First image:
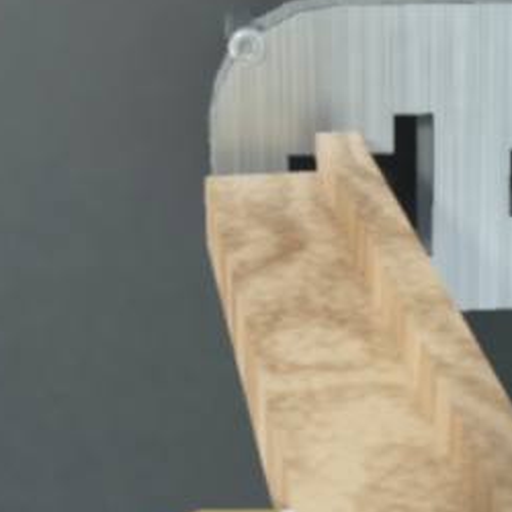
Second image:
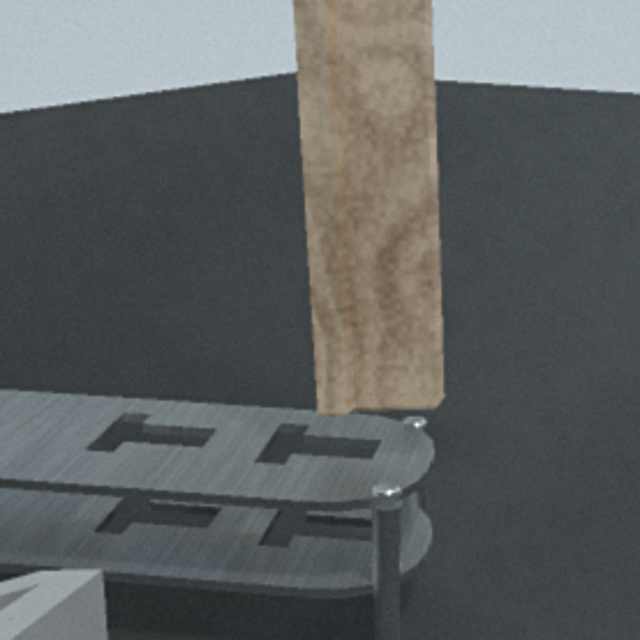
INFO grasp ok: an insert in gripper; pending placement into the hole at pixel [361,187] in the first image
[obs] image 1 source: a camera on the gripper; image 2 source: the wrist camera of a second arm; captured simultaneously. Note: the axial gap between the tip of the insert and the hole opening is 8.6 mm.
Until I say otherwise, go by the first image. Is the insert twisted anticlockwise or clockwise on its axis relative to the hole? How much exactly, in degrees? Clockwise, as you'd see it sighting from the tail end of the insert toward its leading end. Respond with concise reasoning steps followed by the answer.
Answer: Across its leading end, its midline runs from (211, 208) to (349, 201)
Matched to the hole, that would run from (211, 208) to (349, 201)
So it's rolled about 0°
Answer: 0 degrees
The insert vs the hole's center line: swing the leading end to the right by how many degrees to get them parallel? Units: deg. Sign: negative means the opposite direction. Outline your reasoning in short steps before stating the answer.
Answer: Leading end at (281, 204)
50 mm back along its center line: (342, 364)
If it were straight, that would be at (306, 305)
The difference has a component of 35.1 px to the right
At about 9.23 px/mm, that's 35.1 / 9.23 = 3.8 mm
Its tail end leans asin(3.8 / 50) = 4° that way, so its leading end points to the left
Answer: +4
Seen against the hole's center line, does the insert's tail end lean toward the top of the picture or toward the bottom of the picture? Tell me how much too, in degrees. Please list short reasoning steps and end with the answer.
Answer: Leading end at (281, 204)
50 mm back along its center line: (342, 364)
If it were straight, that would be at (306, 305)
The difference has a component of 62.7 px toward the bottom of the picture
At about 8.82 px/mm, that's 62.7 / 8.82 = 7.1 mm
Its tail end leans asin(7.1 / 50) = 8° that way, so its leading end points toward the top of the picture
Answer: down, 8 degrees
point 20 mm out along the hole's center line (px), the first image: (376, 218)
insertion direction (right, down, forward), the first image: [-0.14, -0.30, 0.94]
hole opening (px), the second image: (322, 445)
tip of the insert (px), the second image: (385, 406)
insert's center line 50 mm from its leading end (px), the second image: (372, 117)
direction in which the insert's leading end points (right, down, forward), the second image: [0.04, 0.95, 0.30]
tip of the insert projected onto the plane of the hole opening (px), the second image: (385, 449)
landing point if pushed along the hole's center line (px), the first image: (278, 191)
